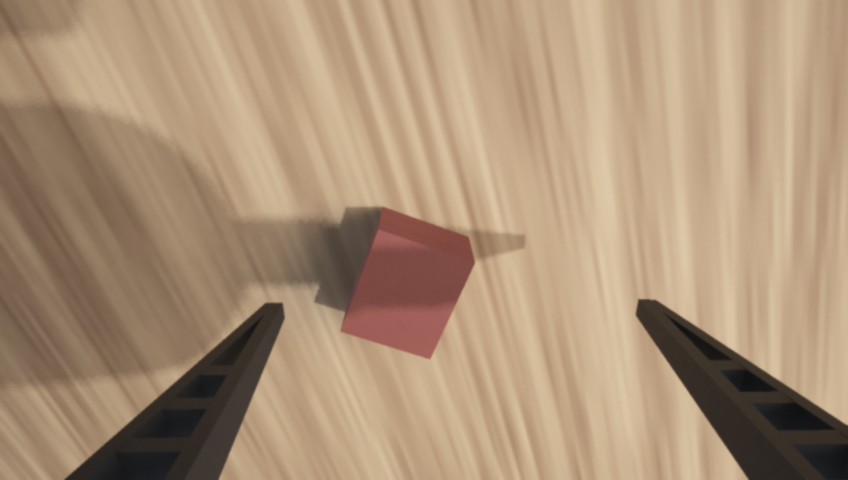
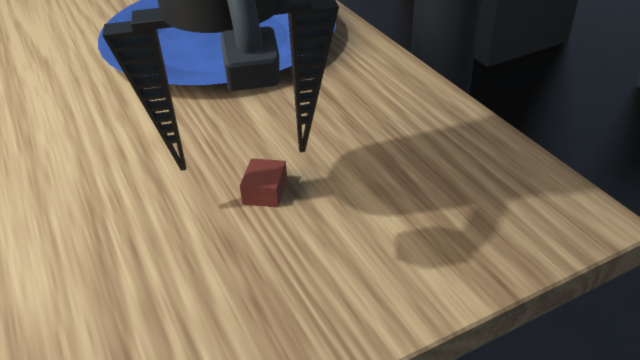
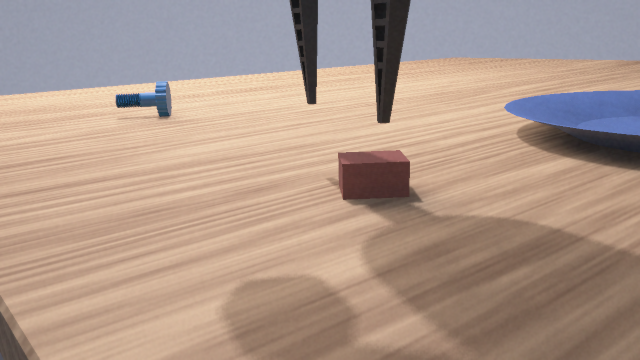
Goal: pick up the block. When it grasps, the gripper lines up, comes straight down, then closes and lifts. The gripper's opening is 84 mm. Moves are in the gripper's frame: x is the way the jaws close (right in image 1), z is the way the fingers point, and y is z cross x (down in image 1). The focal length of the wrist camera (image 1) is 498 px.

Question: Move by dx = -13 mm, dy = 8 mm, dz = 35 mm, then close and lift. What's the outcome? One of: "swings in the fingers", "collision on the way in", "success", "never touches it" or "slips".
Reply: success

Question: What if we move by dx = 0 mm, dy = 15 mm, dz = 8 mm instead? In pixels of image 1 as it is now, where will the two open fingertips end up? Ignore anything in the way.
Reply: (297, 343) and (615, 340)

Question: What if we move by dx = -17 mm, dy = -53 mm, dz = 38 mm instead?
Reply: (233, 64) and (548, 63)

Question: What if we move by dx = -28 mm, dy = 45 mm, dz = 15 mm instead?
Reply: (218, 413) and (497, 410)

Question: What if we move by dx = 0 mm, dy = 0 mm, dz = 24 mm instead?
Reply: (305, 265) and (601, 262)

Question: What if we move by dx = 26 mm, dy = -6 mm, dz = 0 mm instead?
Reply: (393, 285) and (752, 282)

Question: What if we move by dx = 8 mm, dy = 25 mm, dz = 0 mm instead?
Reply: (324, 393) and (650, 389)

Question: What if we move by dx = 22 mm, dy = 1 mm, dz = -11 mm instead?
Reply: (373, 341) and (756, 337)
